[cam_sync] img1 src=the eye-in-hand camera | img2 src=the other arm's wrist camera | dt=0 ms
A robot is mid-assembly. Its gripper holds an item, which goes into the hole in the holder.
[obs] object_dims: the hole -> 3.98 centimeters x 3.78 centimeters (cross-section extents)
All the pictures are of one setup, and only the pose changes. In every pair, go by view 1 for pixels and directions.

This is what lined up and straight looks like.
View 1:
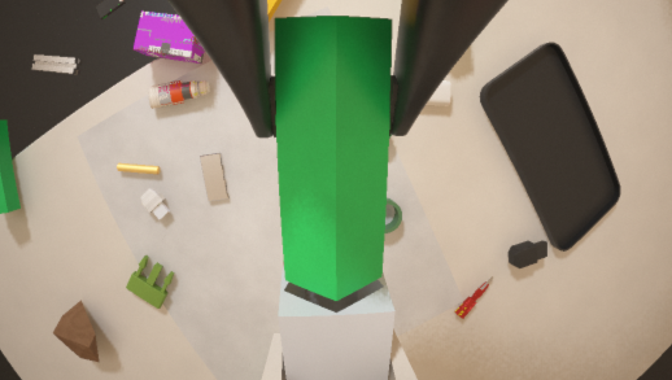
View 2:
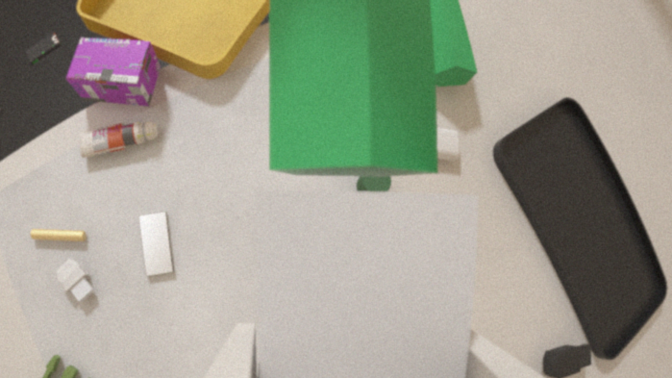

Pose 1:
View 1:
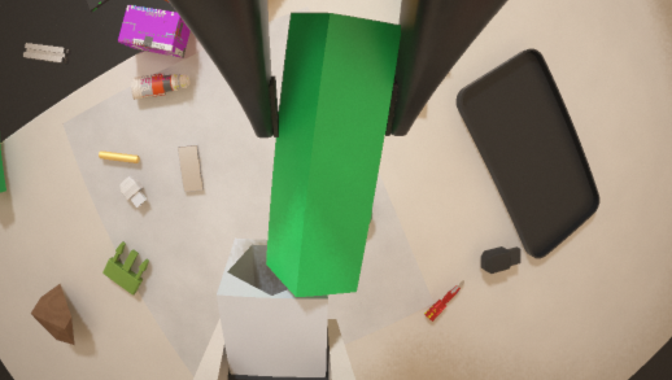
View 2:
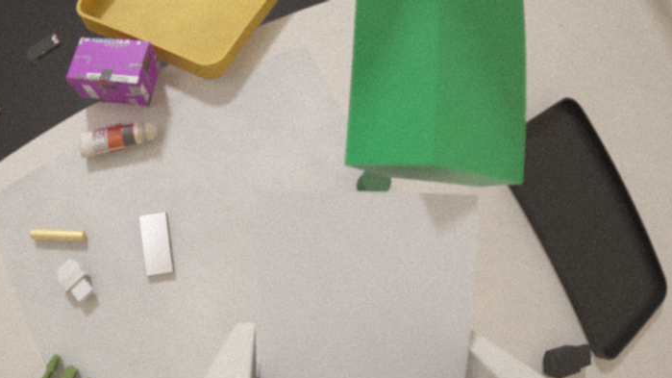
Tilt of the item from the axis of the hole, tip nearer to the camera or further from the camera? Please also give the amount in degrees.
0°
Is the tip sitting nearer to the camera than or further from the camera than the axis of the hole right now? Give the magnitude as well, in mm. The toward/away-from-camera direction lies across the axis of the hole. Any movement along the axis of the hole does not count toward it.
Nearer, 9.6 mm
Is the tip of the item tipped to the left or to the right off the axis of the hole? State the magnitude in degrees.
Left, 5°

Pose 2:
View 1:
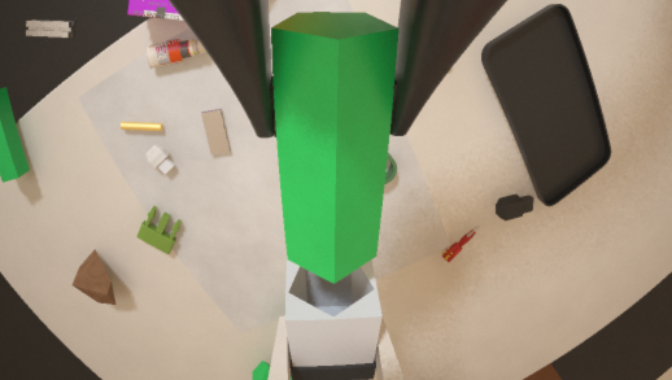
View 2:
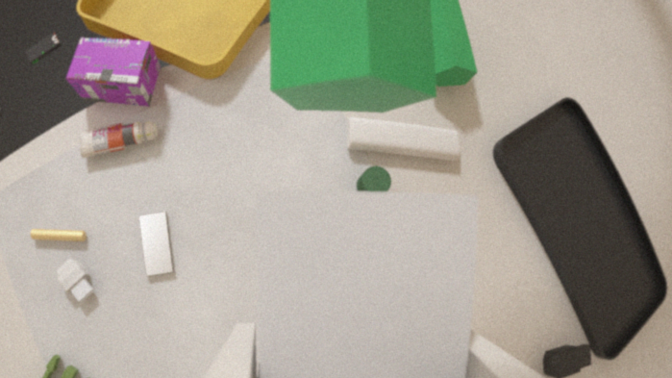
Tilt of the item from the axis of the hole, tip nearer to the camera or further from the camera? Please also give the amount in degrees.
0°
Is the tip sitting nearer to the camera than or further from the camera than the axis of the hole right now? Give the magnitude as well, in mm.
Further, 0.3 mm
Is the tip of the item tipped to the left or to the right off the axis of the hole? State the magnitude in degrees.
0°

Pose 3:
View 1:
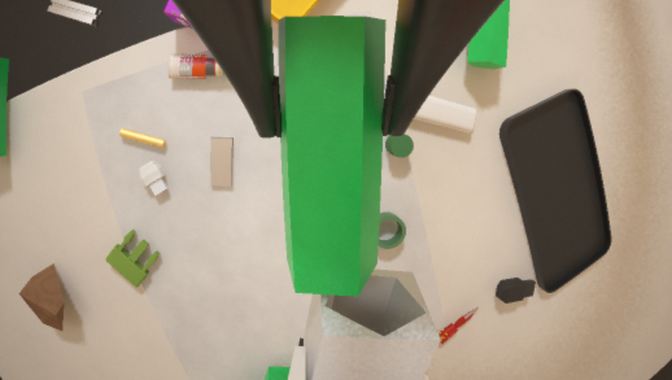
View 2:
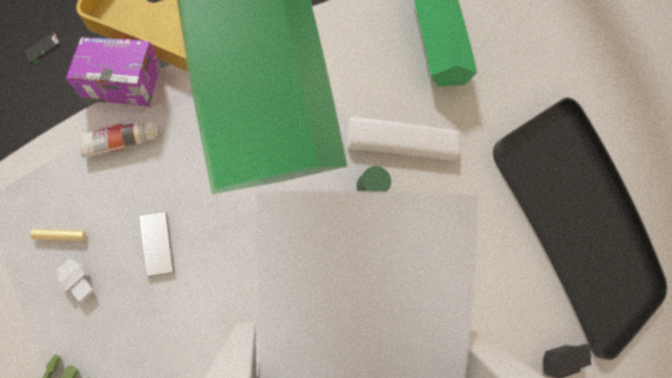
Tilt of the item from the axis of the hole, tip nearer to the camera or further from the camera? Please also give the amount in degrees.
Further, 2°
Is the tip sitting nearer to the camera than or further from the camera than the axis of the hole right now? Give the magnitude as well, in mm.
Further, 7.2 mm
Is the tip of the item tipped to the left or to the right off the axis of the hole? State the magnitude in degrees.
Right, 11°

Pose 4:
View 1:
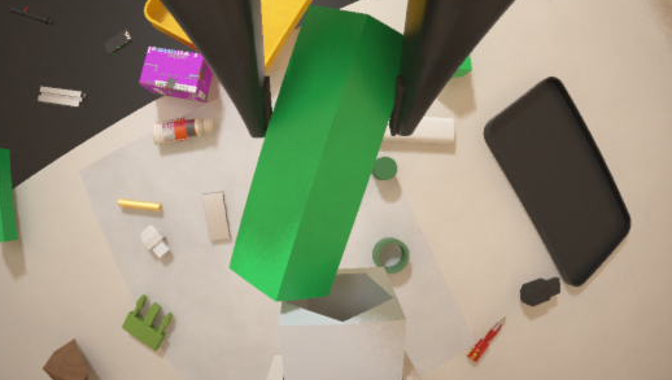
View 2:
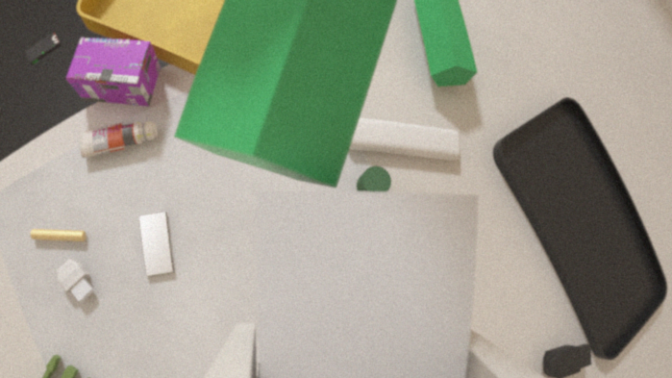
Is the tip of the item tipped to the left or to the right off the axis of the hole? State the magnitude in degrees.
Left, 18°

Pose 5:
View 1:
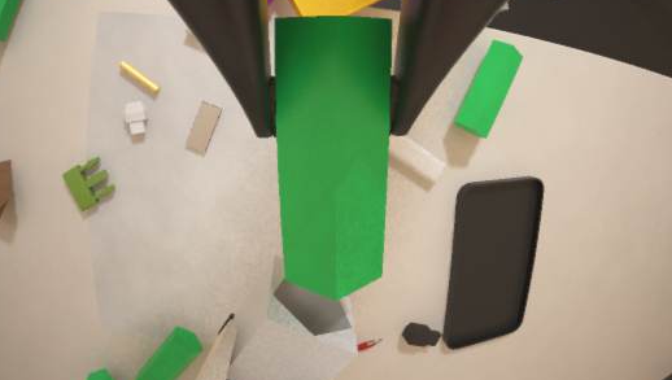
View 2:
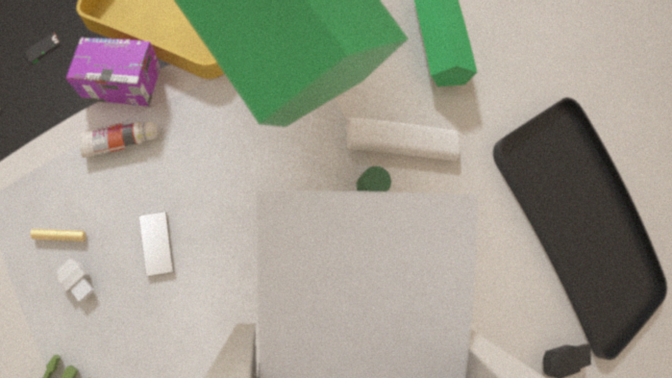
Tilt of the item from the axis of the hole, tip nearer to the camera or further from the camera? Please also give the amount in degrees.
Further, 13°
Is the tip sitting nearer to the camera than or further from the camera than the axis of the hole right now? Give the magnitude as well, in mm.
Nearer, 7.4 mm
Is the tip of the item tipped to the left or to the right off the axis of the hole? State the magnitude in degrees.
Right, 30°
